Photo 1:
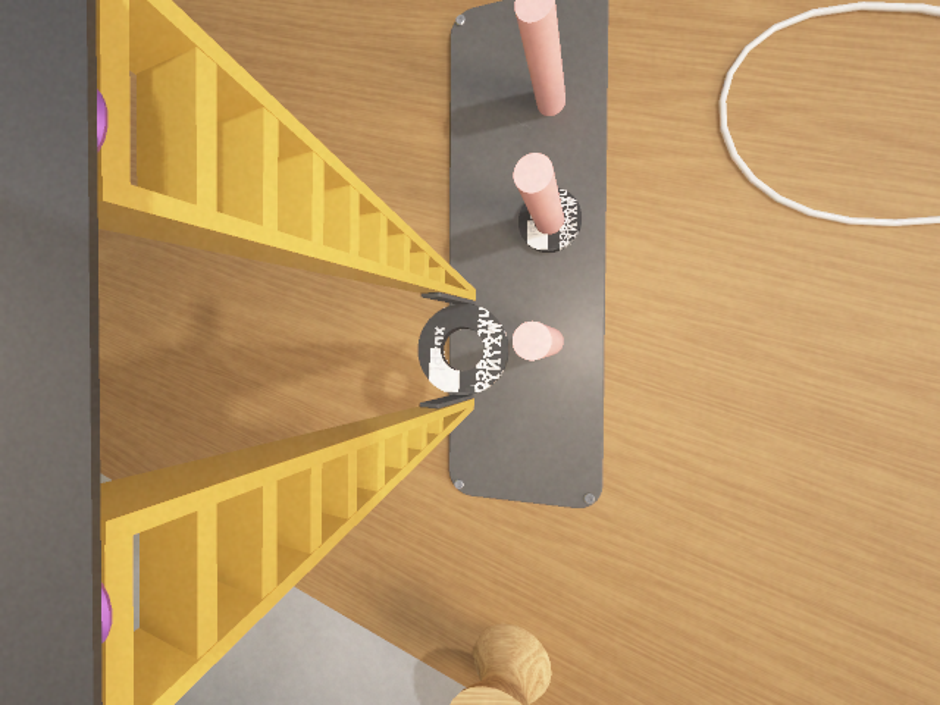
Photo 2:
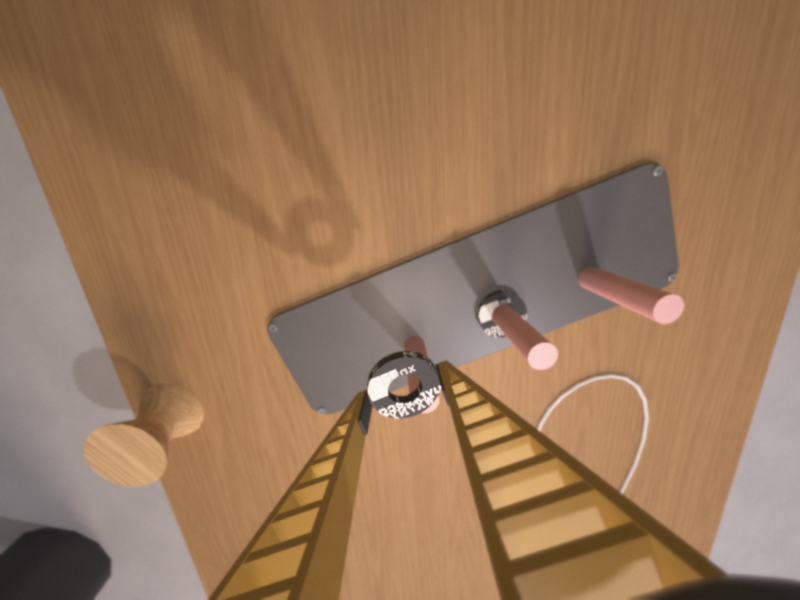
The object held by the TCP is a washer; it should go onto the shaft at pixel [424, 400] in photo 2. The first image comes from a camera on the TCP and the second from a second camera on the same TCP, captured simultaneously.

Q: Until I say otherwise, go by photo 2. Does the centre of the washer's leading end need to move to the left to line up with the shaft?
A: no
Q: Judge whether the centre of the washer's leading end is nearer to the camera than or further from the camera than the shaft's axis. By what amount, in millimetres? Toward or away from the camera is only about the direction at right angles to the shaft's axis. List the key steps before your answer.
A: Leading end at (402, 381), shaft at (424, 400)
Gap along the axis ≈ 10.7 mm
Pushed straight on, it lands at (401, 367)
Its miss has a component of 36.4 px nearer to the camera
Scale that way ≈ 2.13 px/mm
Offset = 36.4 / 2.13 = 17.1 mm
Answer: 17.1 mm nearer
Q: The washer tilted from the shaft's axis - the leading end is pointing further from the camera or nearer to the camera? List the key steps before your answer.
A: If it were straight, the washer would be seen about 31° from end-on
It's seen about 37° from end-on
Its tail end leans 37 - 31 = 6° further from the camera, so its leading end points nearer to the camera
Answer: nearer
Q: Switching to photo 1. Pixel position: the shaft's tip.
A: (531, 340)
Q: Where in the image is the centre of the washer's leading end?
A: (464, 350)
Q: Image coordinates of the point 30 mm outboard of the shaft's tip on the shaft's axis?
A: (513, 340)
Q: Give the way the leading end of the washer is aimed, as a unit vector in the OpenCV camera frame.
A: [0.17, 0.06, 0.98]
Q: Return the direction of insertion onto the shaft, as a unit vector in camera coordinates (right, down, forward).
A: [0.29, -0.02, 0.96]
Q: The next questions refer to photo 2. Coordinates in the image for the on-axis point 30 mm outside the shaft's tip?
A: (434, 453)
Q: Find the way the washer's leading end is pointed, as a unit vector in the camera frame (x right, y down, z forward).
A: [-0.17, -0.39, 0.91]
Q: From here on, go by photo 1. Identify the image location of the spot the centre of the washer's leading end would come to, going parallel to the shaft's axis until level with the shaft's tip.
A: (474, 349)
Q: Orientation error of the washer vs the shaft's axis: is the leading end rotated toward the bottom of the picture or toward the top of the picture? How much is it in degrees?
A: 5° down
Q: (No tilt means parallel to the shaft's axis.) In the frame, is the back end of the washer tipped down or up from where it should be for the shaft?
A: up
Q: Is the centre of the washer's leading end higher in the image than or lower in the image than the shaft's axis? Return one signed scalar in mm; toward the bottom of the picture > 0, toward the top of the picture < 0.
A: 2.8
